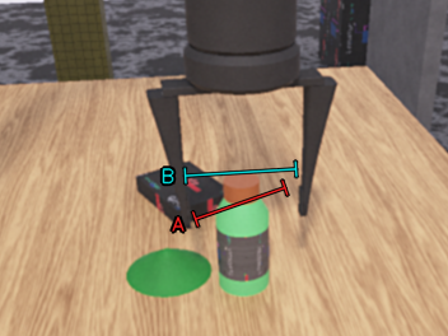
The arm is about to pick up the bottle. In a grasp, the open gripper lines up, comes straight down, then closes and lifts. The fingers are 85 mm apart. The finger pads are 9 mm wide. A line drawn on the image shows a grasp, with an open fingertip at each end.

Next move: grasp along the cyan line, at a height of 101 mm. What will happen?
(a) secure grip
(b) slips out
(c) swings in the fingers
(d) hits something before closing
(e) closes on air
e
